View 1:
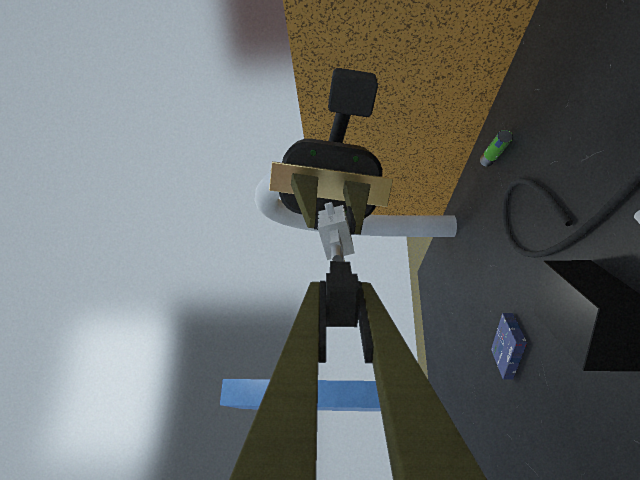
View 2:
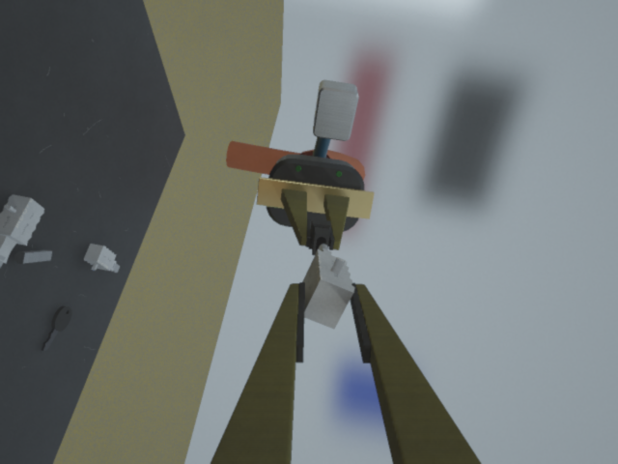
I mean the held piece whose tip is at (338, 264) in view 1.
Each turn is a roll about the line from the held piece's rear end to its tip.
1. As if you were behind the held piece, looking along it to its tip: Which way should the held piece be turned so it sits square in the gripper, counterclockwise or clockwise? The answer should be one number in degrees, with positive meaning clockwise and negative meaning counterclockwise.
-23.5
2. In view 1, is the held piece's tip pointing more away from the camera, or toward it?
toward
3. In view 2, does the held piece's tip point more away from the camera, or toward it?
away
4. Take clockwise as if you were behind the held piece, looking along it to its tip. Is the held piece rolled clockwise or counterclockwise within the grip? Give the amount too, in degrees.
23.5° clockwise
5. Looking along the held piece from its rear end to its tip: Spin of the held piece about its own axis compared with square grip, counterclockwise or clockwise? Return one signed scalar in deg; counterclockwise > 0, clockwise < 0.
-23.5
